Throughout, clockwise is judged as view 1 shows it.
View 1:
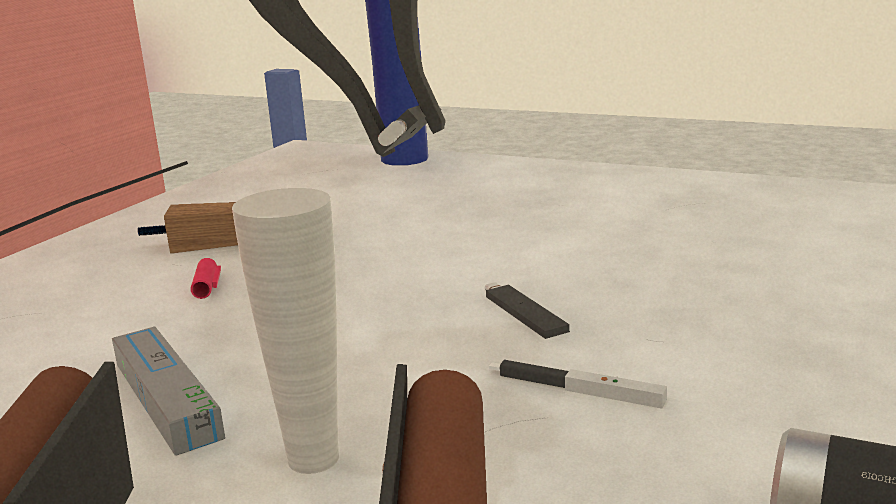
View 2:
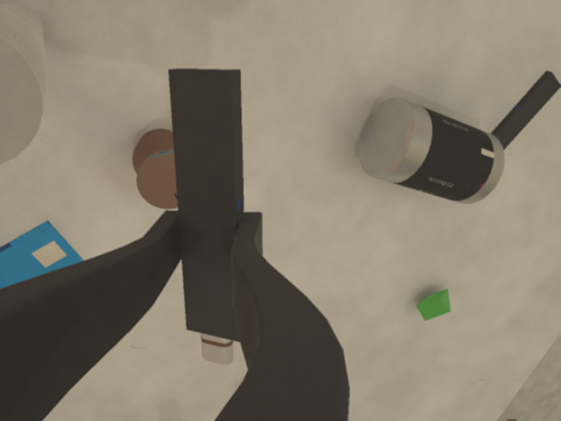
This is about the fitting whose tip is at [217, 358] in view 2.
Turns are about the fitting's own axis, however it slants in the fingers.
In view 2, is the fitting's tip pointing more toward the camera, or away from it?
away

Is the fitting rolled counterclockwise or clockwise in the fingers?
counterclockwise

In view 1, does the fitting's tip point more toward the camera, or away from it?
toward
